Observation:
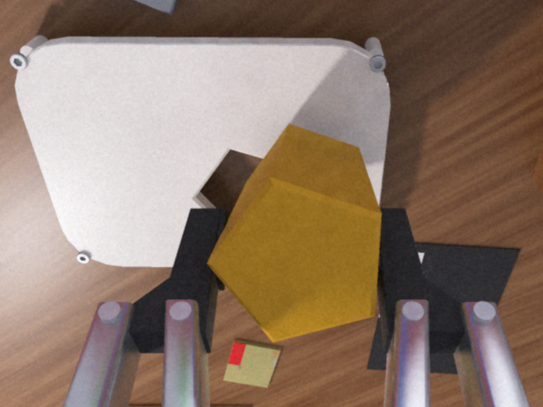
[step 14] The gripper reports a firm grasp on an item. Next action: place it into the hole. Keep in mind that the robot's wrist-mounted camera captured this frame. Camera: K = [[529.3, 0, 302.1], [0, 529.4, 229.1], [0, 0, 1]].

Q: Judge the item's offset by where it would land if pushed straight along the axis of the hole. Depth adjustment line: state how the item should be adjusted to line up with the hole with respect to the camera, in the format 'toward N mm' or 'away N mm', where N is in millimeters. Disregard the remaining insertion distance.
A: away 17 mm

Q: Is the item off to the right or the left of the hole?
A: It's off to the right.

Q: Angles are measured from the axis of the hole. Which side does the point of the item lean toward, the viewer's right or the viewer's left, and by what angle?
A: The viewer's right, 2.7°

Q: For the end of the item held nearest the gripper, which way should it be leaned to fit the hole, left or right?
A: right

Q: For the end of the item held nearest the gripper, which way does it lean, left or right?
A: left

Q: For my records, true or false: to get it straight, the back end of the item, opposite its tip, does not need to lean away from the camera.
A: False

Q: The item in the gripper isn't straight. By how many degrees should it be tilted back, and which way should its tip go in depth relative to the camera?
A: 16.8°, tip toward the camera

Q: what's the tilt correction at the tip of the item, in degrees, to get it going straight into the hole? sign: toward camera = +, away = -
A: +16.8°
